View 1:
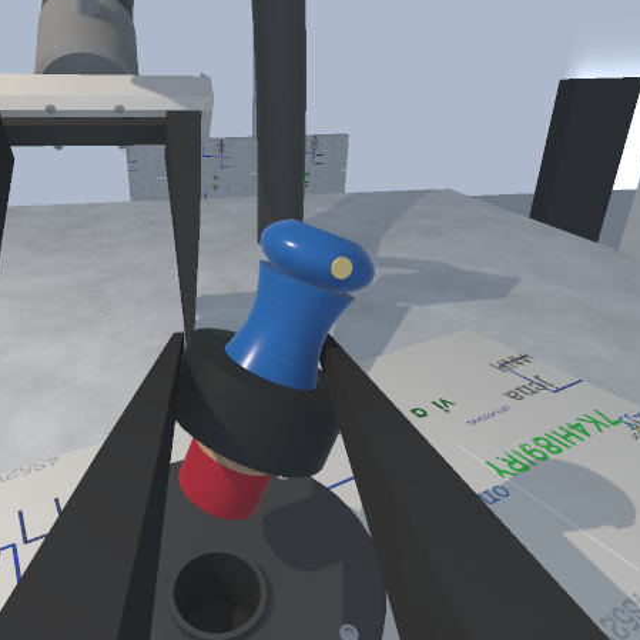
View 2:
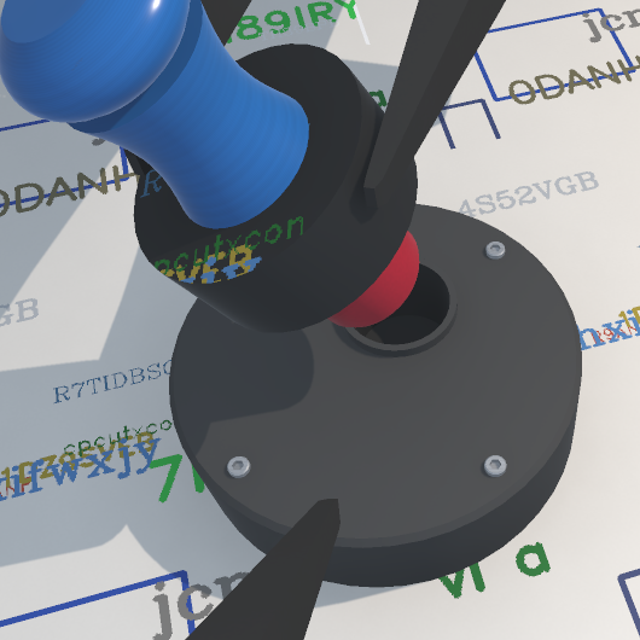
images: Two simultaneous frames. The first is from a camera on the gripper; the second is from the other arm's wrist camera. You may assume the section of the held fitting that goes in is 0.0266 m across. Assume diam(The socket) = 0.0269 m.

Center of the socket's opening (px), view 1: (217, 589)
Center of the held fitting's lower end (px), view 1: (217, 491)
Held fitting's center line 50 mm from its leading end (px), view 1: (278, 347)
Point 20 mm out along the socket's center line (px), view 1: (215, 541)
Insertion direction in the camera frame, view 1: [0.02, 0.92, 0.39]
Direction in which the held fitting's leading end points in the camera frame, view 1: [-0.35, 0.92, 0.19]
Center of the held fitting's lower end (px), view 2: (369, 276)
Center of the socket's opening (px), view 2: (397, 301)
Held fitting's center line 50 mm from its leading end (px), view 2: (220, 139)
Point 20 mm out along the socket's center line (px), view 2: (388, 249)
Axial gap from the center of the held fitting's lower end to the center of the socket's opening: 26.3 mm
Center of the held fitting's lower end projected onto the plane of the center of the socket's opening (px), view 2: (383, 343)
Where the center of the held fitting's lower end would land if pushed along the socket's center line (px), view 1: (219, 552)
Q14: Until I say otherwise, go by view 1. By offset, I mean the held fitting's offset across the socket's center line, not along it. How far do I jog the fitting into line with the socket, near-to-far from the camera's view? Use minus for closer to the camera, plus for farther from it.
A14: -13.3 mm
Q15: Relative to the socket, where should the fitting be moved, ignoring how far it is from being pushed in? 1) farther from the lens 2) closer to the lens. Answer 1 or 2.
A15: 2
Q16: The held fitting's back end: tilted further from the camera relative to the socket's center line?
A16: Yes
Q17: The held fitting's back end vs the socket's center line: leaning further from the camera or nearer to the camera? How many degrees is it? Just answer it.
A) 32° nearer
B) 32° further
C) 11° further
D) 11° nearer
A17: C
